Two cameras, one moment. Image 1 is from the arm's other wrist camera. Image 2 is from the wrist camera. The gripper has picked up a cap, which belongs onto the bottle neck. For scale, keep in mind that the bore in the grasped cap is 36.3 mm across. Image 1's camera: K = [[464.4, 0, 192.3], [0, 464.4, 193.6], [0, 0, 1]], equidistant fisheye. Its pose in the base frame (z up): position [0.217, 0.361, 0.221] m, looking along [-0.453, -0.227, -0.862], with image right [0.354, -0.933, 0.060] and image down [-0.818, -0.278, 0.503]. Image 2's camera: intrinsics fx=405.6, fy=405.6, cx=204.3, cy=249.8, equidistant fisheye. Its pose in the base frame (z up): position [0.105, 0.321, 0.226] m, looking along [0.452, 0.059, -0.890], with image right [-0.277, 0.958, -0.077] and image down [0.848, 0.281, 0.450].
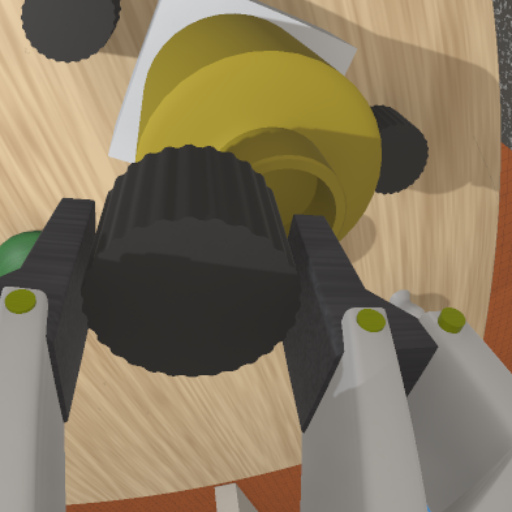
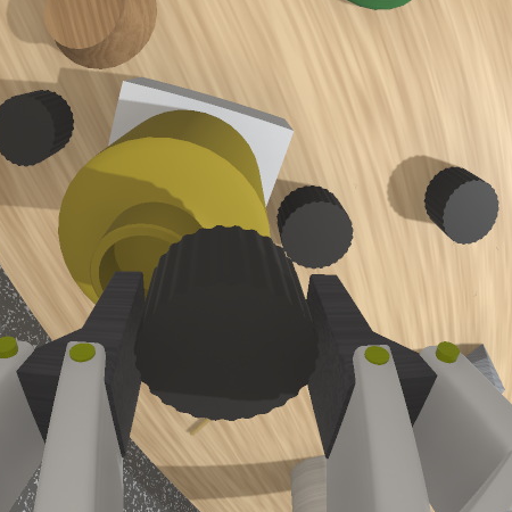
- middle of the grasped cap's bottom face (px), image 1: [190, 225]
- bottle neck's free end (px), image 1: [280, 220]
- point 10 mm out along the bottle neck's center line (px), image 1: [290, 244]
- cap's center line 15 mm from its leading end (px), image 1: [190, 266]
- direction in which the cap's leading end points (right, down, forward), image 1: [-0.01, -0.50, 0.86]
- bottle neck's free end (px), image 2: [146, 280]
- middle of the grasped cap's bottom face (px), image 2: [224, 293]
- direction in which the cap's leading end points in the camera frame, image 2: [0.02, -0.45, 0.89]
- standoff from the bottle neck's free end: 4.0 mm
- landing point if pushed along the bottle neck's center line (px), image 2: [225, 285]
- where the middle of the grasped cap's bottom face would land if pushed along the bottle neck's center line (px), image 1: [189, 215]
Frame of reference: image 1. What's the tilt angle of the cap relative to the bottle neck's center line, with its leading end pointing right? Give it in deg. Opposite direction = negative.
3
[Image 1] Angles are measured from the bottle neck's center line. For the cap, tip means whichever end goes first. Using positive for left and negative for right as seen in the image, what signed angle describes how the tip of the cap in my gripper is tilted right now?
-3°
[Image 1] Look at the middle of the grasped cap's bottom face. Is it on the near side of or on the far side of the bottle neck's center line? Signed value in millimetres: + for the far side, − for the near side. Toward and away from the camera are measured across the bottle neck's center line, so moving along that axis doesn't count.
-7.9
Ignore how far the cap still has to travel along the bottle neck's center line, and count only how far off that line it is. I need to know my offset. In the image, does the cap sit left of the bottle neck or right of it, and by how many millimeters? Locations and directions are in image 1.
Left of it, 21.0 mm
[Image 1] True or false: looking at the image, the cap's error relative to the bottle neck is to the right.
False
